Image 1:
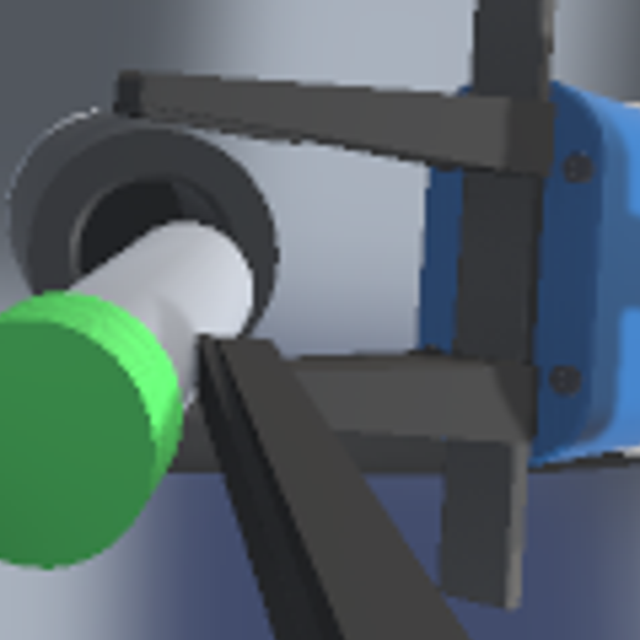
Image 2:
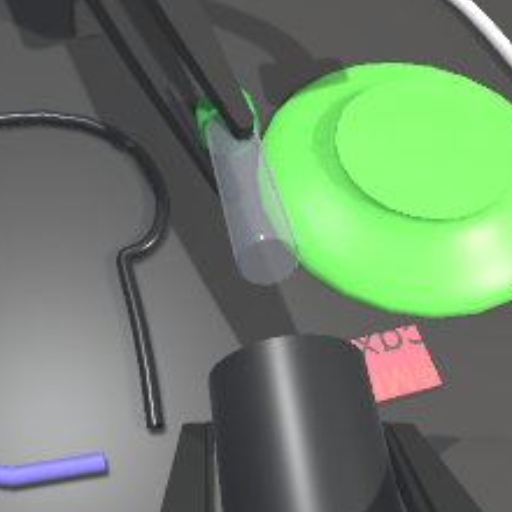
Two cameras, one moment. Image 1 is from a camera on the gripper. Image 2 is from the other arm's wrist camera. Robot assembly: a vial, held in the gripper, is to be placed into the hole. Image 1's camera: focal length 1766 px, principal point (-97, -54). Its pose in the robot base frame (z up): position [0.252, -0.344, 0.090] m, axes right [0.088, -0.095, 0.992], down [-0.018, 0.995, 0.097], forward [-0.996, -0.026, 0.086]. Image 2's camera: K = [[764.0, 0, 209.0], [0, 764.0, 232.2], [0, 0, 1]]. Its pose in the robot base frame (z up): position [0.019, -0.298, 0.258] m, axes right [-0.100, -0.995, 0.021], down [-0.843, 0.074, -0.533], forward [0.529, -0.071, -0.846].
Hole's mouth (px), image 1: (153, 254)
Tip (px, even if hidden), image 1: (188, 286)
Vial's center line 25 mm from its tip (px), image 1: (143, 332)
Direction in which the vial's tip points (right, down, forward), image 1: [0.30, 0.04, 0.95]
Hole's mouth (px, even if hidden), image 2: (286, 373)
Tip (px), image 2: (268, 262)
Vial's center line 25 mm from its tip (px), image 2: (248, 191)
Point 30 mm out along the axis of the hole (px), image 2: (261, 232)
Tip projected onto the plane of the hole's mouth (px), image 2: (288, 374)
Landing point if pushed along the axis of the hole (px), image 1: (150, 250)
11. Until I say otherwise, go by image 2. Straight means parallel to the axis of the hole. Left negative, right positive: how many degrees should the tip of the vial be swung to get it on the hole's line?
-4°
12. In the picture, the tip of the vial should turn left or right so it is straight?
left
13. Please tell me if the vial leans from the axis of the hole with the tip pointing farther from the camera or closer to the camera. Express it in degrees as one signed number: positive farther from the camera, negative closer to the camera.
-18
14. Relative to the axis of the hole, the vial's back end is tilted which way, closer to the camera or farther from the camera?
Farther
